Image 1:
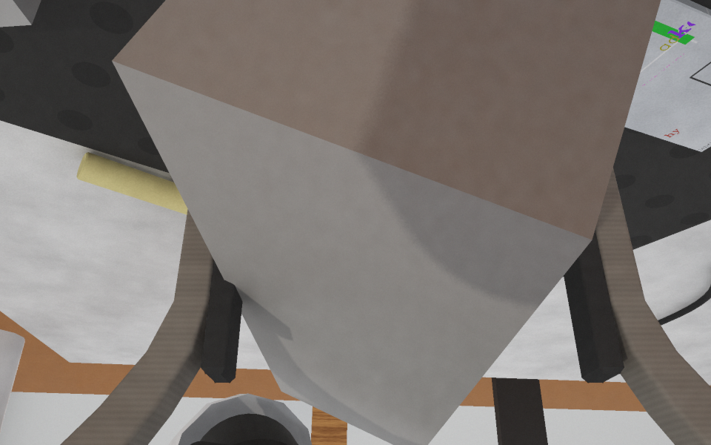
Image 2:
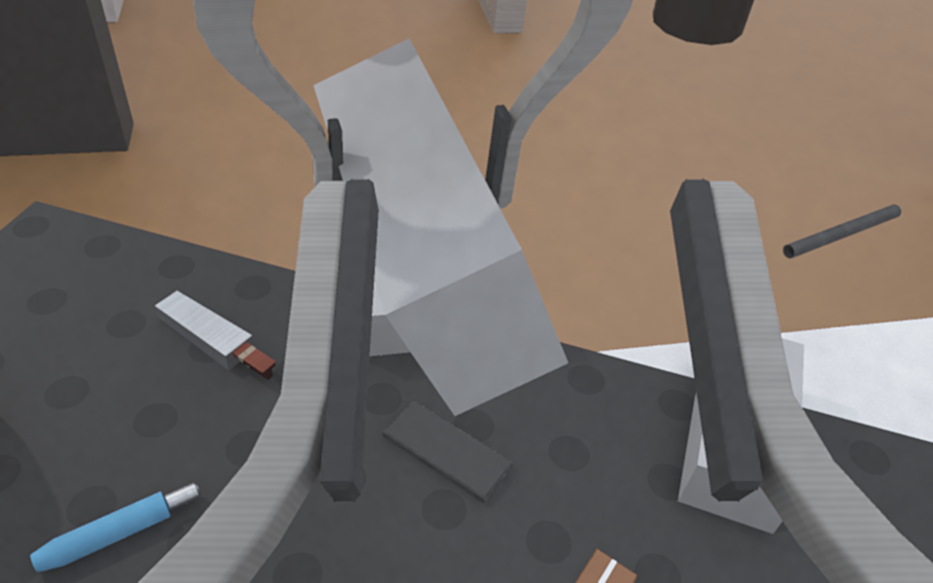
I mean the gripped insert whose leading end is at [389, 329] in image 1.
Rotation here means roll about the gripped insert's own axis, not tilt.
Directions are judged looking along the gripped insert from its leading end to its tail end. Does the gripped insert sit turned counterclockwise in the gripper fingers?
Yes
